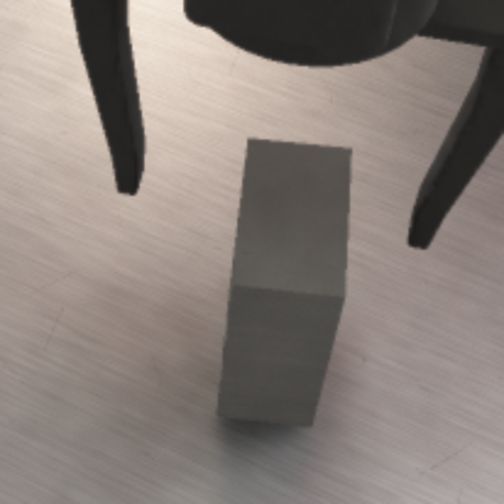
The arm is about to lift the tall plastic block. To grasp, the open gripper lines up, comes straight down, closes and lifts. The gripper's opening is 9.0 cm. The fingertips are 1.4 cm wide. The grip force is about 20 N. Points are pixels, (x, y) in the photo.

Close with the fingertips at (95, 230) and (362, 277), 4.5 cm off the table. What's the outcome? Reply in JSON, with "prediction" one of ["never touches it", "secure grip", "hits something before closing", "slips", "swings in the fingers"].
{"prediction": "secure grip"}
